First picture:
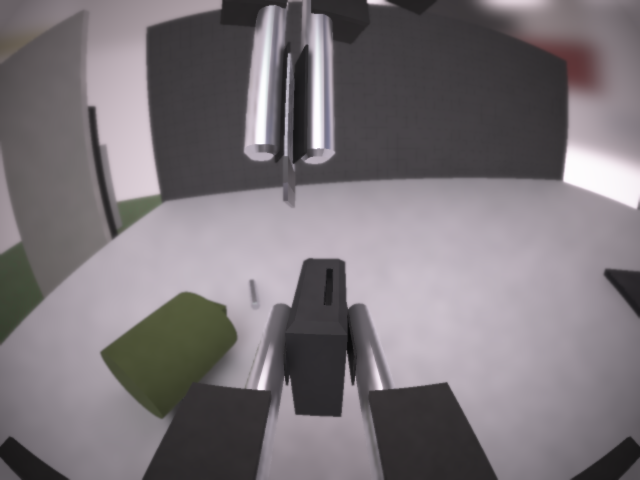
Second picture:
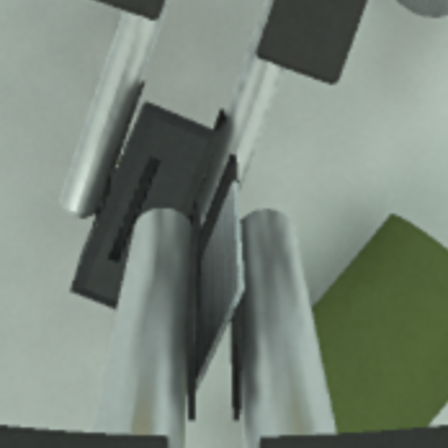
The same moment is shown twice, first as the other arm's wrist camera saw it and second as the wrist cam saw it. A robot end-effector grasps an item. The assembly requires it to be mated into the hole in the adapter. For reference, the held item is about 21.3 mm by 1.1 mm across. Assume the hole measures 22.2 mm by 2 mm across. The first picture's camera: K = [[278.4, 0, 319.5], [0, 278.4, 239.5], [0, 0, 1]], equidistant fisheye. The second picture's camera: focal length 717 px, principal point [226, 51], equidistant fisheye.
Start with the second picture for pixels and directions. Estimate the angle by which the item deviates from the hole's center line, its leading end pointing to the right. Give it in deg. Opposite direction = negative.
7
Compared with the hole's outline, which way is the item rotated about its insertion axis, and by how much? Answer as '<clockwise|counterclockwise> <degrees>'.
counterclockwise 5
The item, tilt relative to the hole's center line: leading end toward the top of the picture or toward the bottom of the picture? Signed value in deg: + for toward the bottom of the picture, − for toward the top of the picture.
-19
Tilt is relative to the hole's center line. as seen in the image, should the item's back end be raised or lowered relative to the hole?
it should be raised.
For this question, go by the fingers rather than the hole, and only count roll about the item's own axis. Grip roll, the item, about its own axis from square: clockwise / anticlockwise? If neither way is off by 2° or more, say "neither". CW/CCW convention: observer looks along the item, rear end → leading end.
Clockwise
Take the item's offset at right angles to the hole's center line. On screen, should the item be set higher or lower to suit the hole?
lower
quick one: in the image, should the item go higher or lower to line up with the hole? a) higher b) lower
b
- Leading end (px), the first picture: [289, 205]
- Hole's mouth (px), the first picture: [328, 284]
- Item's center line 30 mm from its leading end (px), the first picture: [291, 97]
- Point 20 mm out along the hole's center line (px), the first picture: [329, 224]
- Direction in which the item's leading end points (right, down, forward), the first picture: [0.00, 1.00, 0.04]
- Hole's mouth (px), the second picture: [133, 210]
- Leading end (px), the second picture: [211, 211]
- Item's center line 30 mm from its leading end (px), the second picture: [209, 321]
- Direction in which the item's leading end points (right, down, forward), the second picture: [-0.01, -0.25, 0.97]
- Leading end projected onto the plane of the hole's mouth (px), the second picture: [194, 191]
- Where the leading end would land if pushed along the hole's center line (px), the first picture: [295, 297]
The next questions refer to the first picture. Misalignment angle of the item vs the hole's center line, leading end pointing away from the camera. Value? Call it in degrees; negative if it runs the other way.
-20
